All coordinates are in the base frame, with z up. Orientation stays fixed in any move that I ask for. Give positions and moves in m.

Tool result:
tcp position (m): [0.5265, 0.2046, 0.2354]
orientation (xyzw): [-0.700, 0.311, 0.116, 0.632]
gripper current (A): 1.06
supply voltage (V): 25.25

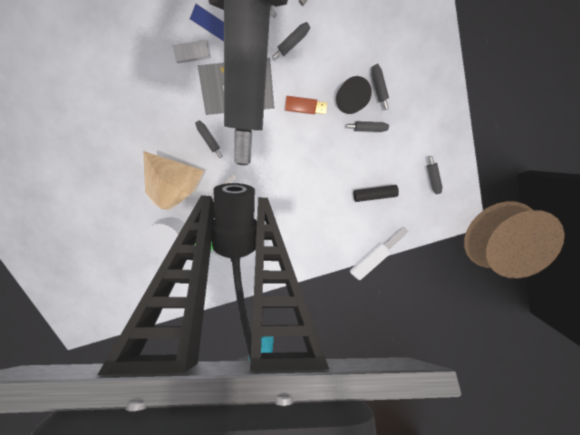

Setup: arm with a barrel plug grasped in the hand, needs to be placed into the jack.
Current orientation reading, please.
[-0.700, 0.311, 0.116, 0.632]
